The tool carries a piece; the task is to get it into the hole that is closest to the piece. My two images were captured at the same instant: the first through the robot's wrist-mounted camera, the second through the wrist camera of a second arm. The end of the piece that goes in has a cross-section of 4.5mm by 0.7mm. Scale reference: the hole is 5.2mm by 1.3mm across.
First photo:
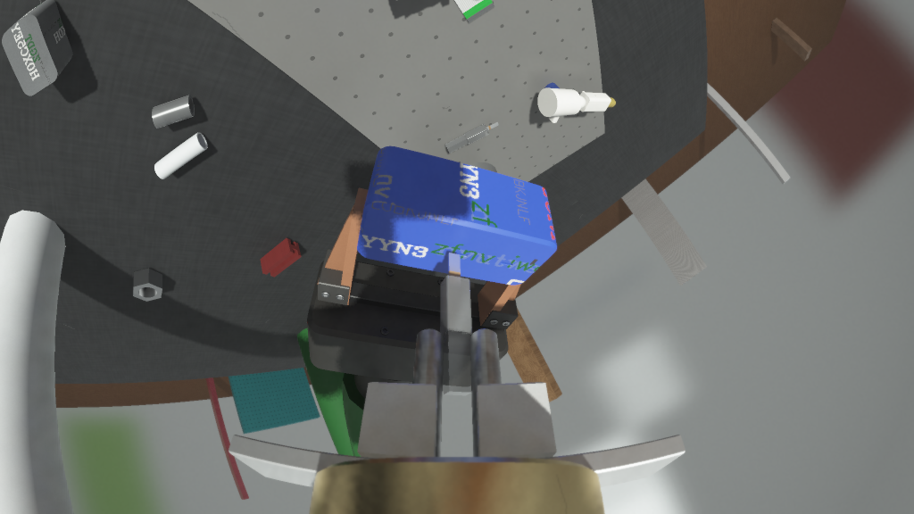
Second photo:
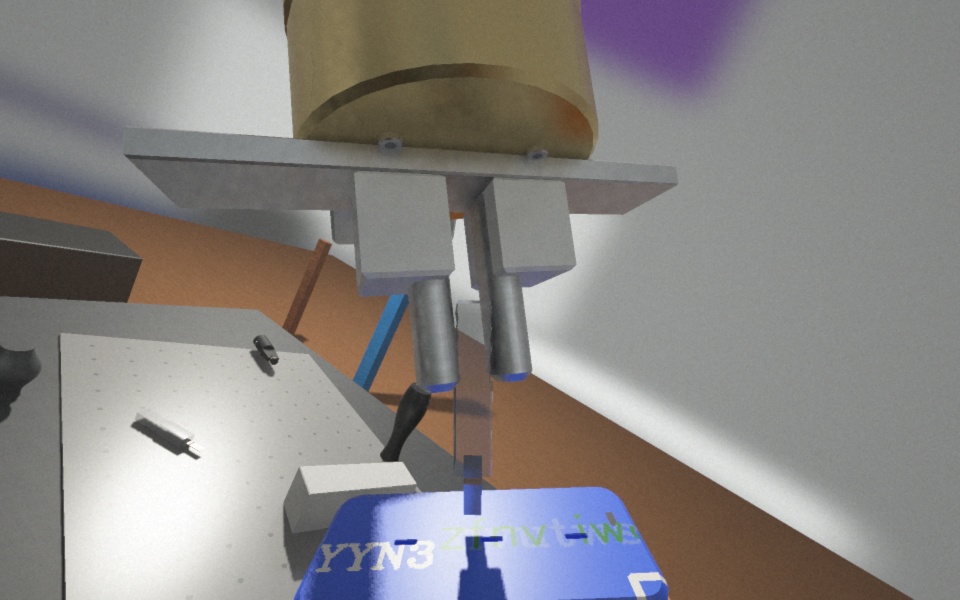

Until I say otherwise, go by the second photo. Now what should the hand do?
Twist the piece 2 degrees counterclockwise, as seen from its tail end. Shift the piece 4.6 mm right and 4.5 mm towards the camera. Then guide it straight in.

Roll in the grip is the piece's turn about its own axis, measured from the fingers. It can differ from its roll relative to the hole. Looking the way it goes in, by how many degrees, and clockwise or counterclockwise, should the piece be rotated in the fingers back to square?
It should be rotated 21° counterclockwise back to square.

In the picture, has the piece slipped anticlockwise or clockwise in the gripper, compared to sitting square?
clockwise

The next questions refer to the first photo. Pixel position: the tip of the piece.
(454, 254)

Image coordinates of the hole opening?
(461, 254)

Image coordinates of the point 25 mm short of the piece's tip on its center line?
(455, 312)

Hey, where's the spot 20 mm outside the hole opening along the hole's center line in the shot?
(460, 298)

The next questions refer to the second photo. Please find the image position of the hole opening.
(491, 539)

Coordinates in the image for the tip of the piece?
(472, 514)

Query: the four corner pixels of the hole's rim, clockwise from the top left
(480, 537), (501, 536), (502, 540), (480, 541)

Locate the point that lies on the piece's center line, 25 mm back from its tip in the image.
(473, 420)

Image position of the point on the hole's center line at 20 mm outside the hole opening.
(490, 463)

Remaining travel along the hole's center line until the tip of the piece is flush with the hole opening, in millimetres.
3.4 mm

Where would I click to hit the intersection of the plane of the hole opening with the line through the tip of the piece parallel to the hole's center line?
(472, 526)

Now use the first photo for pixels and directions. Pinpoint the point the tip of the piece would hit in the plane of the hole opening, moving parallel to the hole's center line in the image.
(454, 246)

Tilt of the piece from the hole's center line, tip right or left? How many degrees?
2 degrees left

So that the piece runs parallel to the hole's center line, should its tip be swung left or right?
right
